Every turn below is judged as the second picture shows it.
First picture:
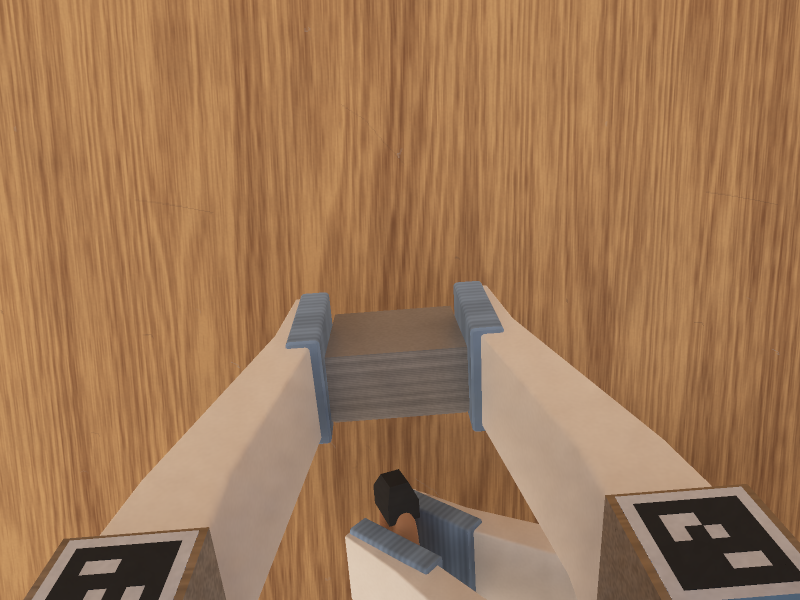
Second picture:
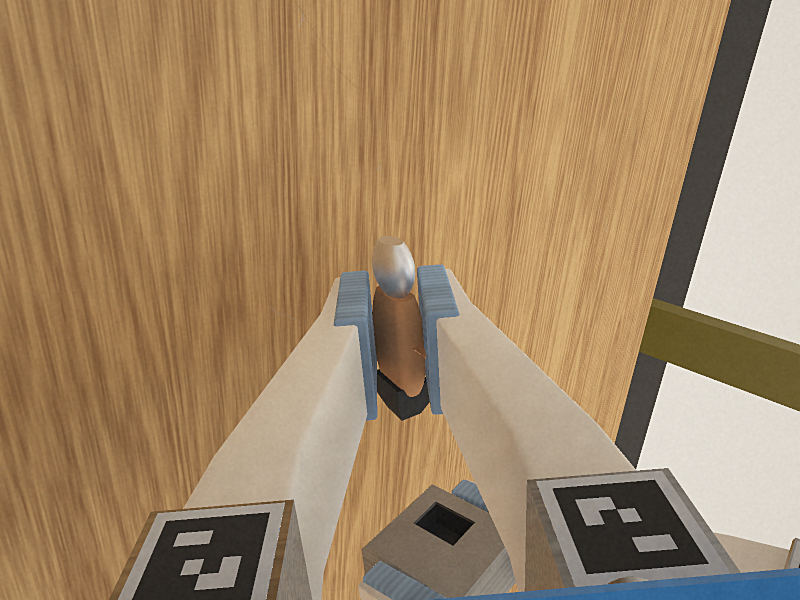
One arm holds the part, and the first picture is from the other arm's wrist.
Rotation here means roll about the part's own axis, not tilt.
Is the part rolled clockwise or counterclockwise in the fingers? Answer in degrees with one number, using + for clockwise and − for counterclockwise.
-28
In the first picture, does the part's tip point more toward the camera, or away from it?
toward
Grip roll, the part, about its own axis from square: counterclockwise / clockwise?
counterclockwise
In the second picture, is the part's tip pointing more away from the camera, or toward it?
away
